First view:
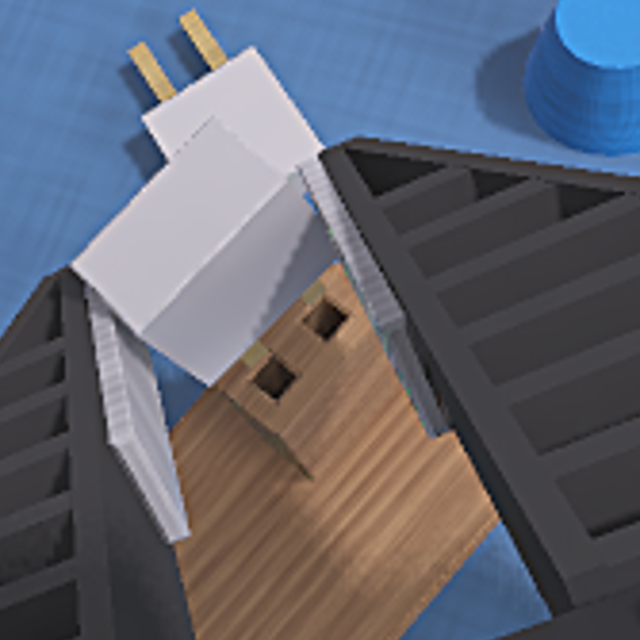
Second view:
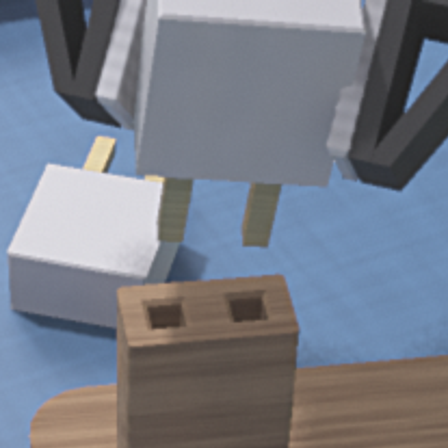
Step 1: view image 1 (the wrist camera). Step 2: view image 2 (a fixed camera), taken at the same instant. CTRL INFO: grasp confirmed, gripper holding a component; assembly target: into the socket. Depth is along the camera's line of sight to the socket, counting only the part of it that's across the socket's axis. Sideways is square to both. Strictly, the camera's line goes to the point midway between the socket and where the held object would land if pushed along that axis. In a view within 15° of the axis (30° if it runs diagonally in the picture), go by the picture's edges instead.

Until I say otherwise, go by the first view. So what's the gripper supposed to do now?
Tilt the component's tail end 7° to the right and 5° nearer to the camera, pivoting on its tip. Turn it 6° anticlockwise, as seen from its tail end. Then guide it straight in.

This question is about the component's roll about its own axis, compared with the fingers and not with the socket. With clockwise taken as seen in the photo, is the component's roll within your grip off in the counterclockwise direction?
Yes

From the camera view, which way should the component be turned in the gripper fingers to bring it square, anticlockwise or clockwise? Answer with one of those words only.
clockwise
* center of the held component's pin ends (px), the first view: (281, 321)
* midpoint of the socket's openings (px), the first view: (298, 347)
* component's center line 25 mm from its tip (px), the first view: (191, 238)
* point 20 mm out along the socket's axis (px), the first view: (267, 293)
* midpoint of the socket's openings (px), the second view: (207, 309)
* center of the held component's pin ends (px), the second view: (212, 235)
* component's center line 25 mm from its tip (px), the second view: (252, 25)
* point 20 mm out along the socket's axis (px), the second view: (215, 141)
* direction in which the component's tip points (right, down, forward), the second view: [-0.12, 0.59, 0.80]
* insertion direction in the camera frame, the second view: [-0.03, 0.68, 0.74]
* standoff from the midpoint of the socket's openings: 9.5 mm
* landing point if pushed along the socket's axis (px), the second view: (208, 312)
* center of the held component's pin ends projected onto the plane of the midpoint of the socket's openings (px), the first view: (295, 345)

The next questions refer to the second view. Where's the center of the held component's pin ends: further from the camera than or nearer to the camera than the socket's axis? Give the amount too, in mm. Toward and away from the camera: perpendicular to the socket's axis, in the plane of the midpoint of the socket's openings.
nearer, 0.4 mm
